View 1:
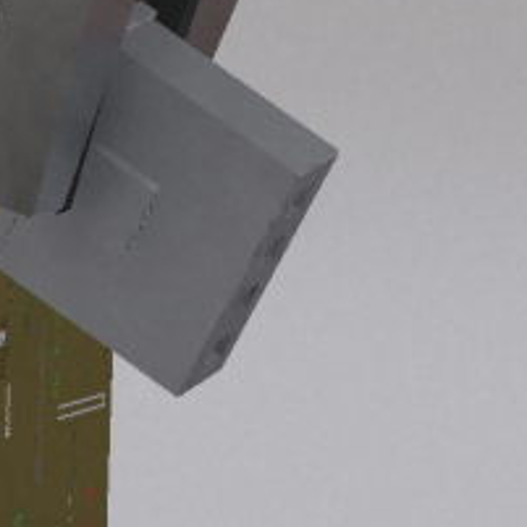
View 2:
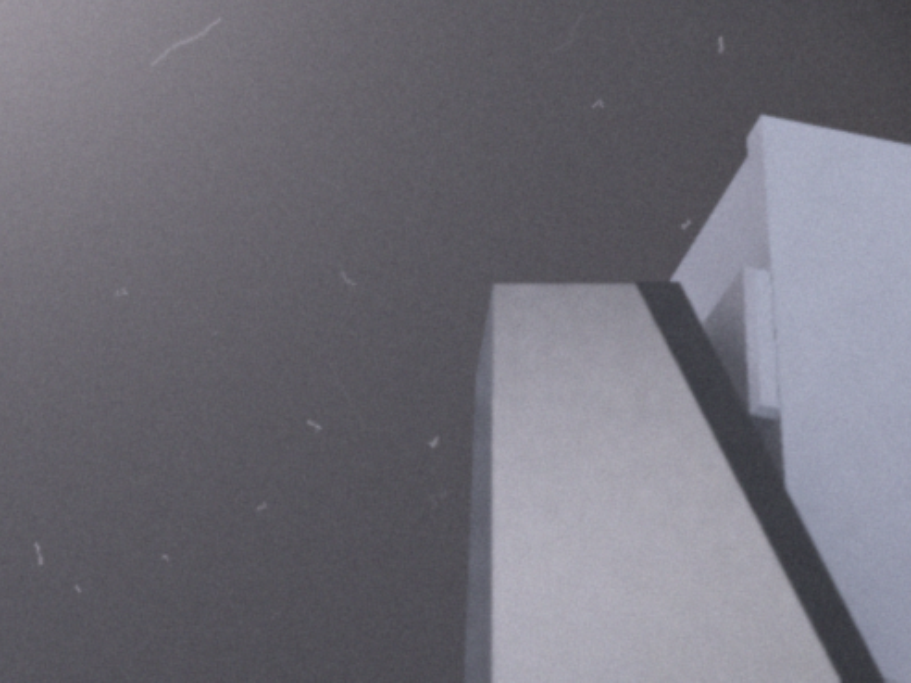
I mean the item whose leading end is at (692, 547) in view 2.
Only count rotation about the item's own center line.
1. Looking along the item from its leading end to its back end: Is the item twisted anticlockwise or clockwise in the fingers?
anticlockwise
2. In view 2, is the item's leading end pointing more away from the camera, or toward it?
away
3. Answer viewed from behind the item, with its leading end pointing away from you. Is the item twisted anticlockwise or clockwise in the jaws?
clockwise
